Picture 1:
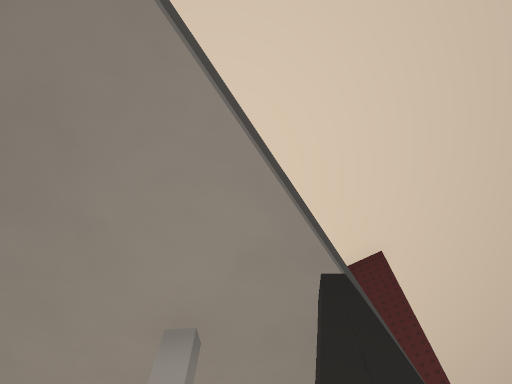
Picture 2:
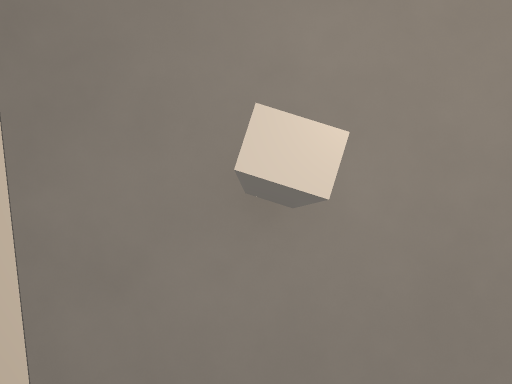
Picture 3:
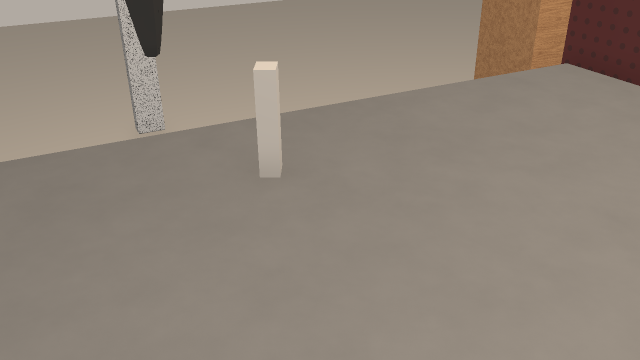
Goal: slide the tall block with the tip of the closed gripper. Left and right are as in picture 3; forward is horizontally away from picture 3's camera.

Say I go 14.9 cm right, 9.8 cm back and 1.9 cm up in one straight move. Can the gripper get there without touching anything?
Yes
